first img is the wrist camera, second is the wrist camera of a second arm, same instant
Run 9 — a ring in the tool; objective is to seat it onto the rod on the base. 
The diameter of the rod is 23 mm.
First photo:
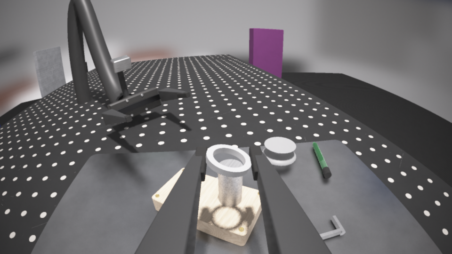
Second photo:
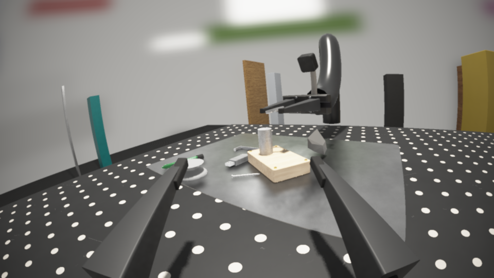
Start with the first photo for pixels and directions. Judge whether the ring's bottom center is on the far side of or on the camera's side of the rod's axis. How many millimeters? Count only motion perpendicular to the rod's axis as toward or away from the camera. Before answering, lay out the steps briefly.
The first photo: bottom at [227, 162], rod at [230, 166]
The second photo: bottom at [275, 111], rod at [264, 128]
Let g be the gap along the axis, d the offset away from the first photo's camera, and s the offset to the right in the first photo
s ≈ -2.1 mm
In the first photo it looks 2.8 mm out along the axis: 0.8 g + 0.6 d = 2.8
In the second photo it looks 28.4 mm out along the axis: 0.98 g - 0.14 d + 0.12 s = 28.4
Solving: g = 25.1 mm, d = -28.8 mm
So: Camera's side, 28.8 mm

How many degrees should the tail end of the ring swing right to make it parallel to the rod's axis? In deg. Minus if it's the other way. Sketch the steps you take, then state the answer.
Bottom at [227, 162]
10 mm back along its center line: [231, 151]
If it were straight, that would be at [227, 150]
The difference has a component of 3.5 px right
At about 1.45 px/mm, that's 3.5 / 1.45 = 2.4 mm
Its tail end leans asin(2.4 / 10) = 14° that way, so its bottom points left
So: -14

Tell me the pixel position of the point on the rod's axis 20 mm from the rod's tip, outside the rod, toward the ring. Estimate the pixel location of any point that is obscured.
[230, 147]

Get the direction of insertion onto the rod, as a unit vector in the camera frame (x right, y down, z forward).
[0.01, 0.90, 0.44]

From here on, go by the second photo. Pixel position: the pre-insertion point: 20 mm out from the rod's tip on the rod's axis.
[263, 116]

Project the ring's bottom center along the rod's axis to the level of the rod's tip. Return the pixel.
[276, 125]

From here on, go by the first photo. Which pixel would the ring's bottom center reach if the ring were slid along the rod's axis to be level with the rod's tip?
[227, 188]
